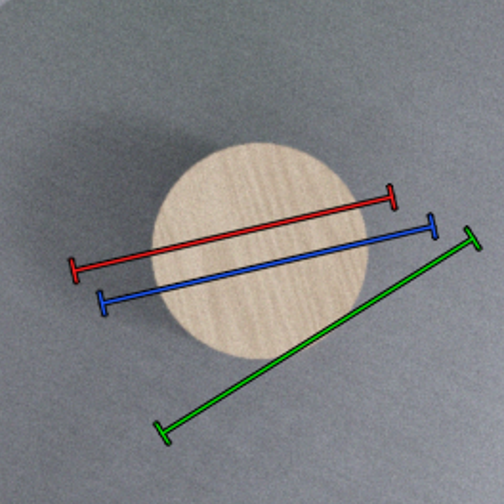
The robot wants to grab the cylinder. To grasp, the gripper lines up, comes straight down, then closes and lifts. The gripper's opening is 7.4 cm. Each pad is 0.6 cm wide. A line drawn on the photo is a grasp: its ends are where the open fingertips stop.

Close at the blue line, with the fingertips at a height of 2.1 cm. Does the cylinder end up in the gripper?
Yes
